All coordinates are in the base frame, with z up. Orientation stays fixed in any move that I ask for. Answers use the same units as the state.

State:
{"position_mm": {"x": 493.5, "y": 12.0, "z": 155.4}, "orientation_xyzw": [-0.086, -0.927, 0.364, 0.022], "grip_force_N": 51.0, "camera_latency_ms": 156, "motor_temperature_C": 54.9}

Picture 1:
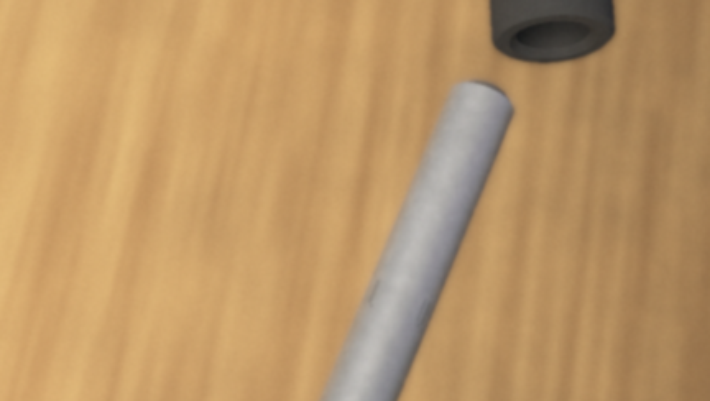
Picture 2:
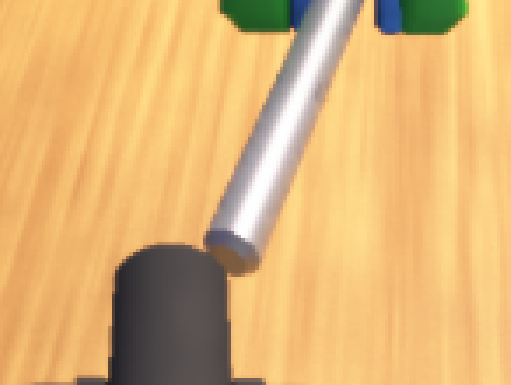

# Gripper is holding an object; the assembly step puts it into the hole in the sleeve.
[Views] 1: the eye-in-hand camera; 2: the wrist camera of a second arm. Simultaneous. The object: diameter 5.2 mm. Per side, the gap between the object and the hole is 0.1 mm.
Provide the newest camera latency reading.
156 ms
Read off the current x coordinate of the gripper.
493.5
